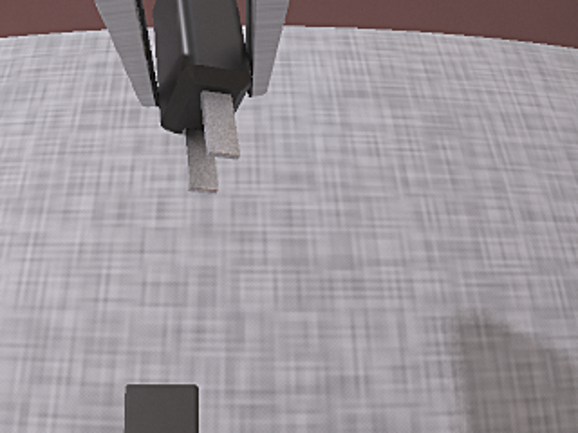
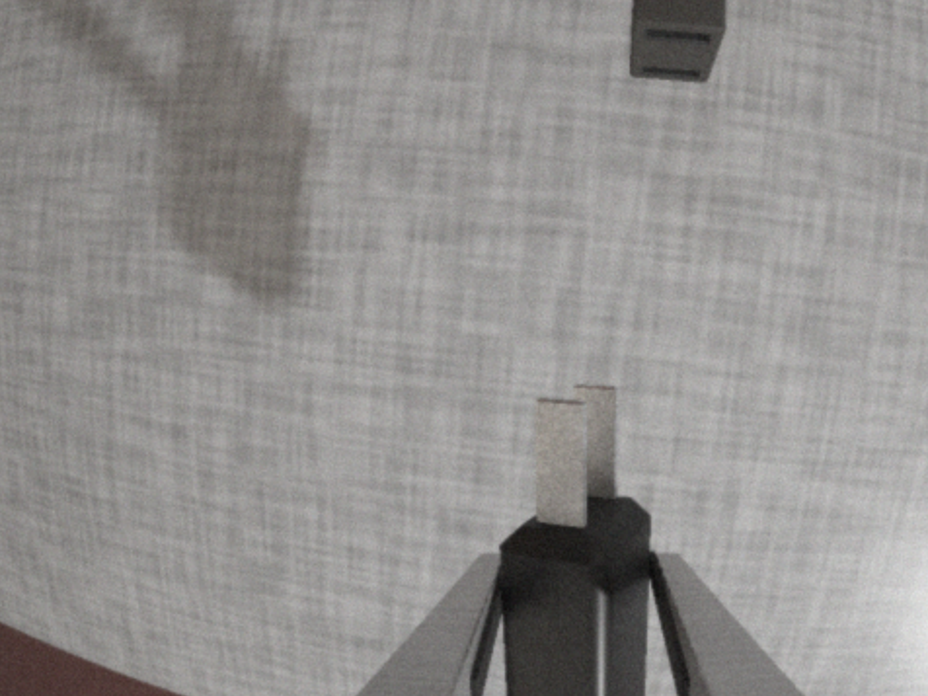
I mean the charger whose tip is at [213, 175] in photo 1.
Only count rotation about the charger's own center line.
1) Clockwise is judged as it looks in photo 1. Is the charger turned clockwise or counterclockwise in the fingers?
clockwise
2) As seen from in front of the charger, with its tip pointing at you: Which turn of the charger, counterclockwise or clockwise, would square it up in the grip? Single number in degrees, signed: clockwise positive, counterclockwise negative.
-21
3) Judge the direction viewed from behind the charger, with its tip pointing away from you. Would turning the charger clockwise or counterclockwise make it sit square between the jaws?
clockwise
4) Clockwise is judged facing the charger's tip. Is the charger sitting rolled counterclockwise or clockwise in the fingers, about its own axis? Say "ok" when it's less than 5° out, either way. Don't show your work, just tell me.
clockwise
